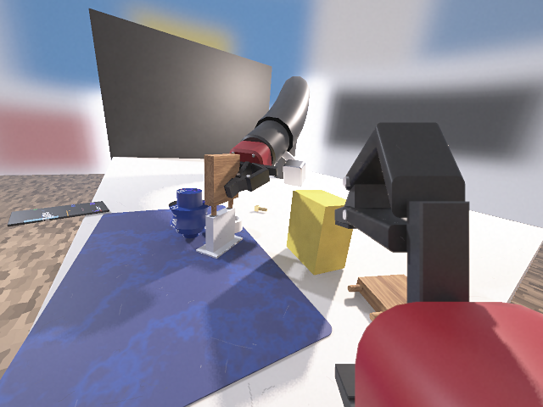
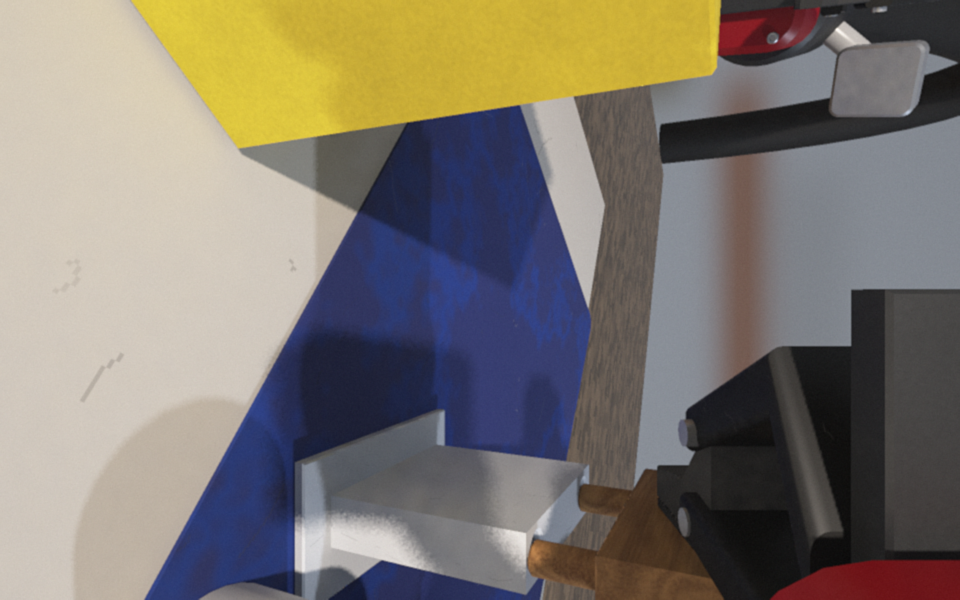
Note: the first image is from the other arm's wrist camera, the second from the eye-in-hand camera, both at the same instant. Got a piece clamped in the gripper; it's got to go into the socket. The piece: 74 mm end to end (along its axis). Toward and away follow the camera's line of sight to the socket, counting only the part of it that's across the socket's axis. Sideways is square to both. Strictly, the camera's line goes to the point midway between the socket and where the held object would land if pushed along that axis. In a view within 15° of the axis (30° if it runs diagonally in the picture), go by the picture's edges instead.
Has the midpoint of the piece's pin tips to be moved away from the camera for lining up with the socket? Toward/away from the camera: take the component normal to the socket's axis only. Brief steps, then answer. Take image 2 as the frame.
Image 2: tip at x=559, y=523, socket at x=562, y=518
Image 1: tip at x=222, y=211, socket at x=221, y=211
Let g be the gap along the axis, d the offset away from image 2's camera, and s the offset downward in image 2
s ≈ 1.1 mm
In image 2 it looks -0.5 mm out along the axis: 0.96 g + 0.27 d = -0.5
In image 1 it looks 1.6 mm across the axis (right is positive): -0.87 d - 0.5 s = 1.6
Solving: g = 0.2 mm, d = -2.5 mm
So: yes
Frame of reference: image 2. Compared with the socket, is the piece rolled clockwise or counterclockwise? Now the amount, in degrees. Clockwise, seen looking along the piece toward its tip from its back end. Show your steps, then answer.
Across its tip, its midline runs from x=559, y=508 to x=559, y=537
Matched to the socket, that would run from x=559, y=508 to x=559, y=537
So it's rolled about 0°
So: 0 deg
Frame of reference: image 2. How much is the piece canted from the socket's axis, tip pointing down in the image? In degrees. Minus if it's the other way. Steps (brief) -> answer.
Tip at x=559, y=523
20 mm back along its center line: x=650, y=539
If it were straight, that would be at x=650, y=539
The difference has a component of 0.0 px up in the image
At about 5.05 px/mm, that's 0.0 / 5.05 = 0.0 mm
Its back end leans asin(0.0 / 20) = 0° that way
So: 0
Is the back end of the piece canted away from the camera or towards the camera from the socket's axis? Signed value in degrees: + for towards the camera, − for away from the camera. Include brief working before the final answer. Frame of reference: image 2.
If it were straight, the piece would be seen about 74° from end-on
It's seen about 74° from end-on
Its back end leans 74 - 74 = 0°
So: 0
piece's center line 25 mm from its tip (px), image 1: x=222, y=193
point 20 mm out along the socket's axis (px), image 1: x=221, y=197
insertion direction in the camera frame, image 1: [-0.08, 0.95, 0.30]
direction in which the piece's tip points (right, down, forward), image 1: [-0.08, 0.95, 0.30]
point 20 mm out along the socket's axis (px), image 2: x=651, y=534
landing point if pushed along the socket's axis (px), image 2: x=559, y=523
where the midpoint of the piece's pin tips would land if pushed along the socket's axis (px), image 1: x=222, y=211
